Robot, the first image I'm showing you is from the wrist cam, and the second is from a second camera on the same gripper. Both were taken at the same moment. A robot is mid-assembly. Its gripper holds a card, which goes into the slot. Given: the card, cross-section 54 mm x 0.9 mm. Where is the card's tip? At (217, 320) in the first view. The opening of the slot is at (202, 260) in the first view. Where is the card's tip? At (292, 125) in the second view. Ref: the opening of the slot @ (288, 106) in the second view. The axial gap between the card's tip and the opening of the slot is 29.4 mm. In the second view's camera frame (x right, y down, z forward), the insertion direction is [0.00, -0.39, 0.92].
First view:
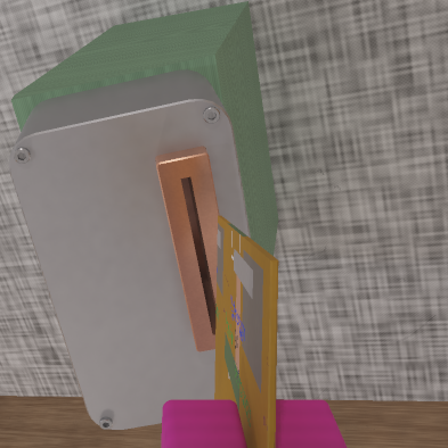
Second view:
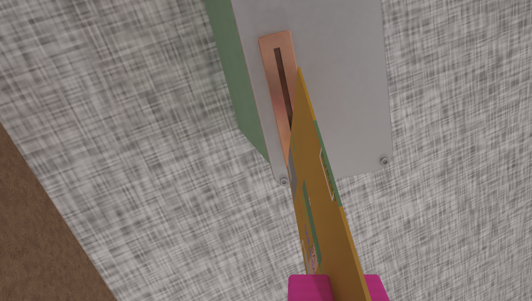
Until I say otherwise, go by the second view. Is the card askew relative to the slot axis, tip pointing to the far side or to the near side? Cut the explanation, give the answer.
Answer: near side
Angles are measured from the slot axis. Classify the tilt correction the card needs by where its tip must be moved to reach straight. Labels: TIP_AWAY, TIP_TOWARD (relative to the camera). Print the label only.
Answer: TIP_AWAY
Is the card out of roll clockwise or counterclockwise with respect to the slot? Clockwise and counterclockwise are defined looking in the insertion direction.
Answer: clockwise
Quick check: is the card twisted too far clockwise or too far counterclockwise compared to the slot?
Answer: clockwise
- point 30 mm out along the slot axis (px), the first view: (217, 321)
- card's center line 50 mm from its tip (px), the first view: (237, 388)
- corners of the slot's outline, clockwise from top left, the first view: (180, 178), (190, 176), (221, 333), (212, 335)
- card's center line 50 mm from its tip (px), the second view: (317, 236)
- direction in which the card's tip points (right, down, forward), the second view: [-0.09, -0.72, 0.69]
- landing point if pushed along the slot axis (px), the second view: (288, 106)
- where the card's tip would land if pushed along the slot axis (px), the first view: (203, 260)
